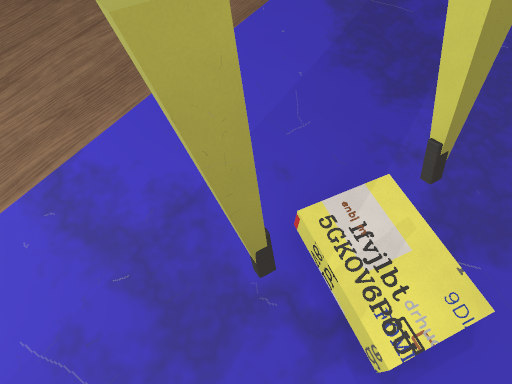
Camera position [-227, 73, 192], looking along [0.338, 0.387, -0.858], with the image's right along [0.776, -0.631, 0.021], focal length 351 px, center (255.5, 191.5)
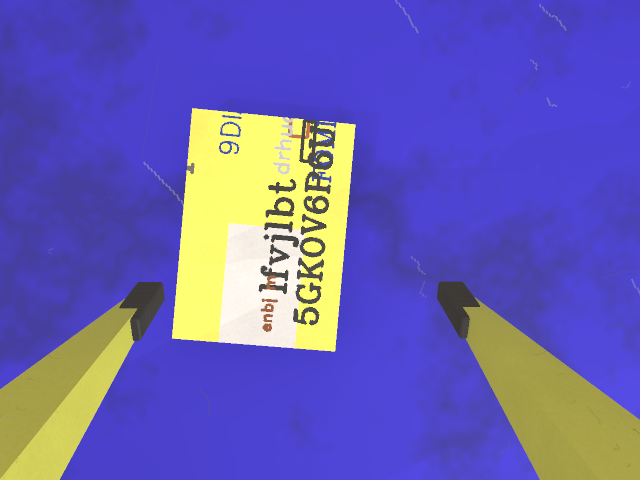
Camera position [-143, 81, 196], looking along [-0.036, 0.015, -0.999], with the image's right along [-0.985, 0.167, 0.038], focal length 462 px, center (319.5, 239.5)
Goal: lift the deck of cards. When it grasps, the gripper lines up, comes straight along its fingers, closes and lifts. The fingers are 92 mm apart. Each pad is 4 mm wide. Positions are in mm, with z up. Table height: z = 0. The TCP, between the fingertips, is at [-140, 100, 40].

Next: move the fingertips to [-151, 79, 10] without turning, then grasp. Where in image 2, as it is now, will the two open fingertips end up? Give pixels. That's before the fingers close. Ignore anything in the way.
[206, 225] and [435, 226]

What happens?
A finger hits the deck of cards on the way in.
